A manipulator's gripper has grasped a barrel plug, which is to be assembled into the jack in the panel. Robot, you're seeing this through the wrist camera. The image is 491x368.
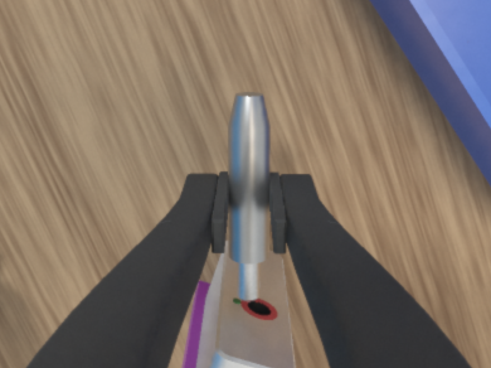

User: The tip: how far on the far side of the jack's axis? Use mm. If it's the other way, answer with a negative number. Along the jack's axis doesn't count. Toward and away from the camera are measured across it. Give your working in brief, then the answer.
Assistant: Tip at (248, 297), jack at (259, 308)
Gap along the axis ≈ 3.9 mm
Pushed straight in, it lands at (243, 311)
Its miss has a component of 8.7 px to the near side
Scale that way ≈ 2.01 px/mm
Offset = 8.7 / 2.01 = 4.3 mm
Answer: -4.3
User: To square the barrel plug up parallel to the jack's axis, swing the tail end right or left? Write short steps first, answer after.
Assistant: Tip at (248, 297)
30 mm back along its center line: (249, 177)
If it were straight, that would be at (290, 184)
The difference has a component of 40.8 px left
At about 4.42 px/mm, that's 40.8 / 4.42 = 9.2 mm
Its tail end leans asin(9.2 / 30) = 18° that way, so its tip points right
Answer: Right
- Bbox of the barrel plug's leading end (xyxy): [240, 293, 256, 301]
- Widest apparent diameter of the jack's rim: 25 px
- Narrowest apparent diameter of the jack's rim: 12 px
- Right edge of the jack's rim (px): (271, 313)
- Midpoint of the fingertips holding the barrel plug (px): (249, 185)
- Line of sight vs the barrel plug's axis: 62°
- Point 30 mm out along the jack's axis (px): (300, 199)
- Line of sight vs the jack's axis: 62°
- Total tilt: 18°
